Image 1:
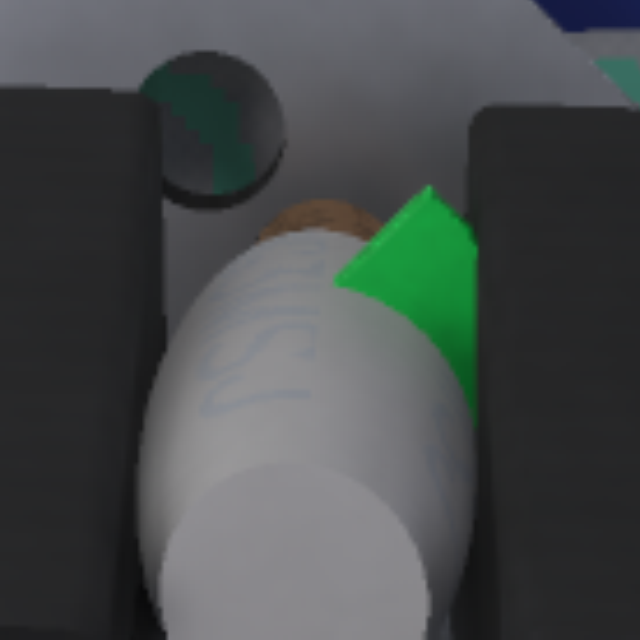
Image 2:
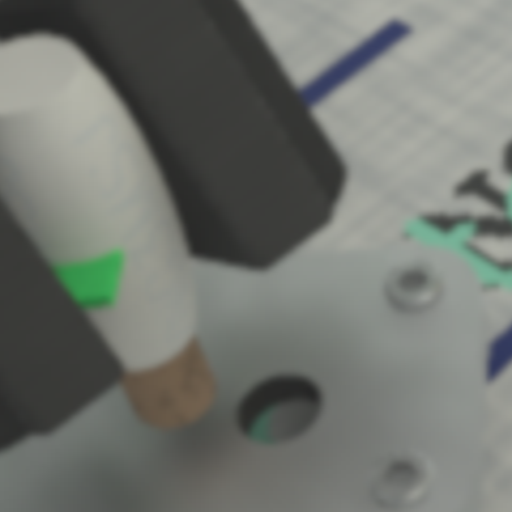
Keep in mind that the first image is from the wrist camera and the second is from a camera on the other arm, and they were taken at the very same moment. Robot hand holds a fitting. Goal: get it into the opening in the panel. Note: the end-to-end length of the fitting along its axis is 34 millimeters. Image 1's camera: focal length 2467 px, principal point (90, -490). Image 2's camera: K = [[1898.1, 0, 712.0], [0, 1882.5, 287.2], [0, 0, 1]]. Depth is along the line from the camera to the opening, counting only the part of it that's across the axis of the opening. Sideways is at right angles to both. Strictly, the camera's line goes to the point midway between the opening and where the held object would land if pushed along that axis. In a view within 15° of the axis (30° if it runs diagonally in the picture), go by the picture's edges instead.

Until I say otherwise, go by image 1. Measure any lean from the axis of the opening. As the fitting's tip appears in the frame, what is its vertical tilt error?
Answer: Tip tilted up
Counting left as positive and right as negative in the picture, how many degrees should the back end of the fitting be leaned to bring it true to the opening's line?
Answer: -2°
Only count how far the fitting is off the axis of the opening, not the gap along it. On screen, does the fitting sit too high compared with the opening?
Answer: No
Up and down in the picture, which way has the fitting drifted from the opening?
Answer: Down
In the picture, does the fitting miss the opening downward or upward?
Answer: It misses downward in the picture.
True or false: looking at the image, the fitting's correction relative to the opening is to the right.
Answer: False
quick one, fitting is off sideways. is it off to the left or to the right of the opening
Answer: to the right
